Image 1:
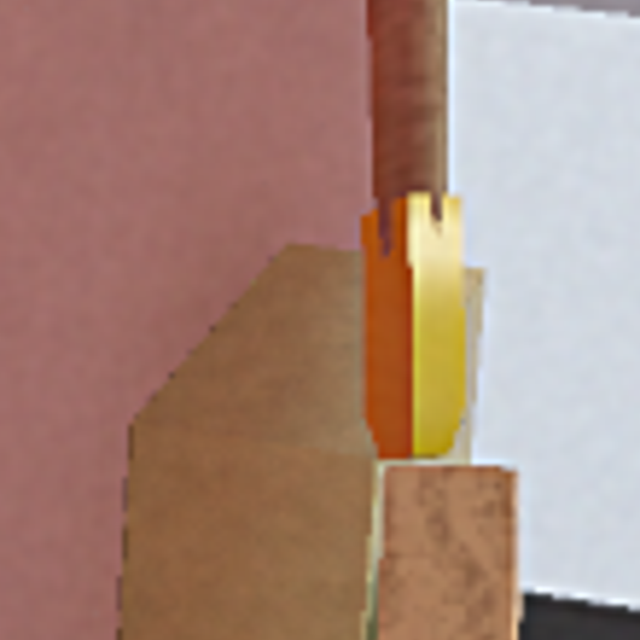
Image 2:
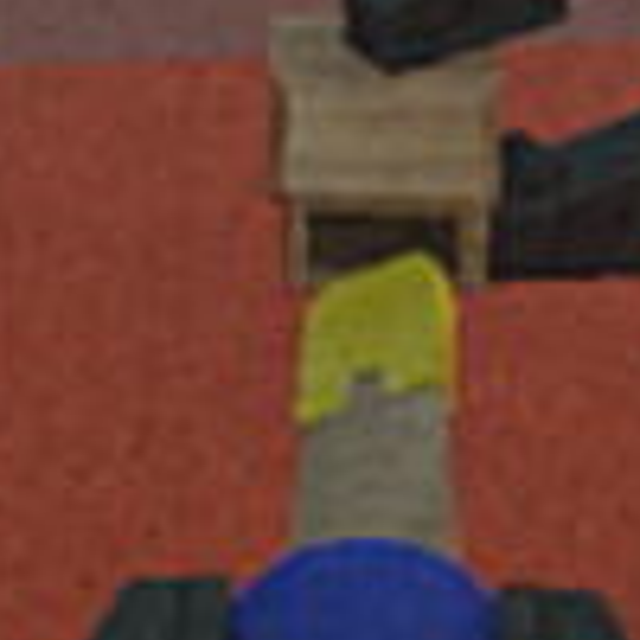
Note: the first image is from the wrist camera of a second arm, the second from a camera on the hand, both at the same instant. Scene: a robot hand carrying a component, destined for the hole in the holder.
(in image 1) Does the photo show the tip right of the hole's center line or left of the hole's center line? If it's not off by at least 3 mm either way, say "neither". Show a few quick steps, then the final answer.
Tip at [414, 459], hole at [455, 465]
Gap along the axis ≈ 0.3 mm
Pushed straight in, it lands at [414, 465]
Its miss has a component of 41.5 px left
Scale that way ≈ 17.84 px/mm
Offset = 41.5 / 17.84 = 2.3 mm
So: neither
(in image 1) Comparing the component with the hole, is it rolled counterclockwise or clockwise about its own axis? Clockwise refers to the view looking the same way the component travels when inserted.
counterclockwise
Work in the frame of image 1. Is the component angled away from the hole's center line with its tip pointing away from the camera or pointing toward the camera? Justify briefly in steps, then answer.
Tip at [414, 459]
20 mm back along its center line: [409, 107]
If it were straight, that would be at [425, 105]
The difference has a component of 1.7 px away from the camera
At about 2.65 px/mm, that's 1.7 / 2.65 = 0.6 mm
Its back end leans asin(0.6 / 20) = 2° that way, so its tip points toward the camera
So: toward
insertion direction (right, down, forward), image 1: [-0.02, 0.97, -0.25]
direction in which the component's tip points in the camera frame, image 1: [0.03, 0.96, -0.28]
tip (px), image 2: [383, 281]
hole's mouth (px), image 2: [383, 244]
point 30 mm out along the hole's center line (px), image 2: [383, 548]
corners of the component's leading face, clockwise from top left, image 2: [334, 282], [418, 252], [431, 279], [348, 309]
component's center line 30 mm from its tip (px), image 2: [364, 617]
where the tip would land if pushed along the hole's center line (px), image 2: [383, 278]
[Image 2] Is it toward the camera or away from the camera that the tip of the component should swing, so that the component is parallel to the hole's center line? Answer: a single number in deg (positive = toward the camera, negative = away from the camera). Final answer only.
-3
